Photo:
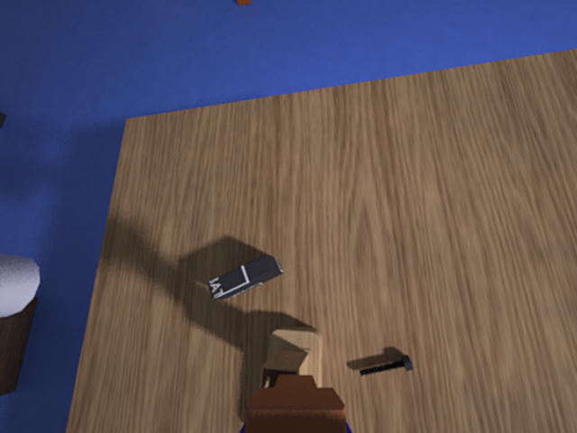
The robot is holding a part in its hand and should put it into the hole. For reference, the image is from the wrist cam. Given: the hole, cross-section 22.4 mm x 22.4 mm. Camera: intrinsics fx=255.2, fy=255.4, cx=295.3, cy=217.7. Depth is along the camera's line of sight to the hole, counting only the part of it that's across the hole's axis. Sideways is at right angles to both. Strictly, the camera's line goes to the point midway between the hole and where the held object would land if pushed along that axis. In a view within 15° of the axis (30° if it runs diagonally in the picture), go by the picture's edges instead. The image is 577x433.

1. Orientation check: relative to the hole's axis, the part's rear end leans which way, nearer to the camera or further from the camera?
nearer
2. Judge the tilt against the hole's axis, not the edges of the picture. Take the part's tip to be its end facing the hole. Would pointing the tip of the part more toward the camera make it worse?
No
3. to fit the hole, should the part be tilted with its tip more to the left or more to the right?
right
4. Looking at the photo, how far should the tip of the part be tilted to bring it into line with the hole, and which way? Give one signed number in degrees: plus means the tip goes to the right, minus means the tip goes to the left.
4°
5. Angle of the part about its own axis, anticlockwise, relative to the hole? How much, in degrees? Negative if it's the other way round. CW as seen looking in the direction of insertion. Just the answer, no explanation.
3
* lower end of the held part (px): [295, 394]
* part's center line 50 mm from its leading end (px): [295, 419]
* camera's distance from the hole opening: 19.6 cm
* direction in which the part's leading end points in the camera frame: [0.00, 0.41, 0.91]
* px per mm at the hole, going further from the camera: 1.7
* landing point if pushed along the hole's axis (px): [296, 392]
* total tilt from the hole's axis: 14 degrees
